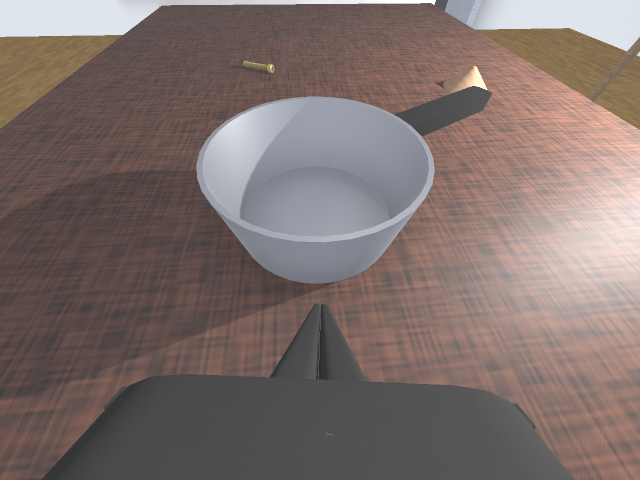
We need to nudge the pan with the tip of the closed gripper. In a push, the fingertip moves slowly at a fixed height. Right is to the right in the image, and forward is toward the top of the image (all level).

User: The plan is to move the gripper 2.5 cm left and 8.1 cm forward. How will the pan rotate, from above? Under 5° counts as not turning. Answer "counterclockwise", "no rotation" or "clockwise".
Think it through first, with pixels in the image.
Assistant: The push goes from (320, 319) to (281, 189).
In the image, it goes mostly up.
The center of mass is at (322, 191). Projected to the push's height, it's at (323, 157).
The push's line passes left of the center of mass.
Pushing up, left of the center of mass, turns it clockwise.
Answer: clockwise
